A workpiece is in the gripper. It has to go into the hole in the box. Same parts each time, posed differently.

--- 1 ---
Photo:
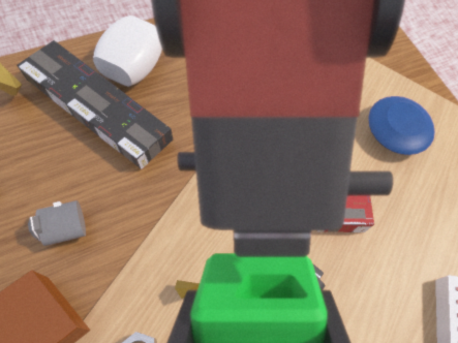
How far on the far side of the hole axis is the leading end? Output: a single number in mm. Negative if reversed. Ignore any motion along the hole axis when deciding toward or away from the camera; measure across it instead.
0

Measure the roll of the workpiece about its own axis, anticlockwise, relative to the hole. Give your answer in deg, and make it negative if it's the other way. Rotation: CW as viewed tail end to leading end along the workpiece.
0
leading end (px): (271, 247)
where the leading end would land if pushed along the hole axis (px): (270, 285)
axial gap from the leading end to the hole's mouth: 12 mm

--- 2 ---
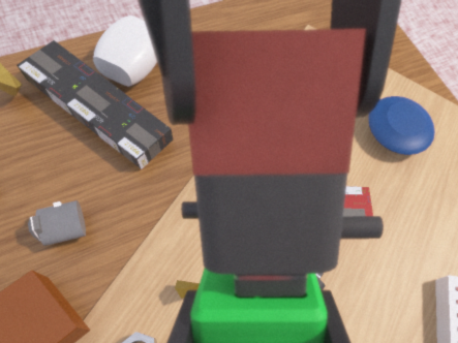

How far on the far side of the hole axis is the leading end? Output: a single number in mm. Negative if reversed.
0

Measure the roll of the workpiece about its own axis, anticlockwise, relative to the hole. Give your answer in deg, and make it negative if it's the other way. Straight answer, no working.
0
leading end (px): (270, 284)
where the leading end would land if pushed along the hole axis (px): (270, 285)
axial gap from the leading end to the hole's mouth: 0 mm

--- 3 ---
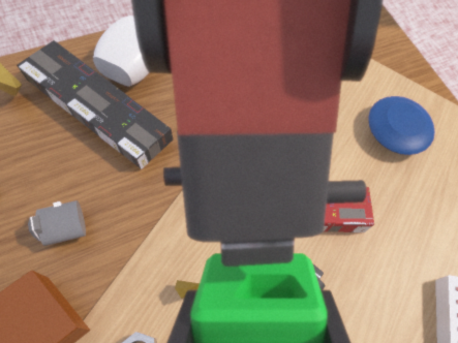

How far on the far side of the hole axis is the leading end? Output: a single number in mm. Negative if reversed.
2

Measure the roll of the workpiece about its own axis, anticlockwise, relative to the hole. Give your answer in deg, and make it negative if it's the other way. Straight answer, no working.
8
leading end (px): (255, 255)
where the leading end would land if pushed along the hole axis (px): (255, 281)
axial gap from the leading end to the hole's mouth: 8 mm
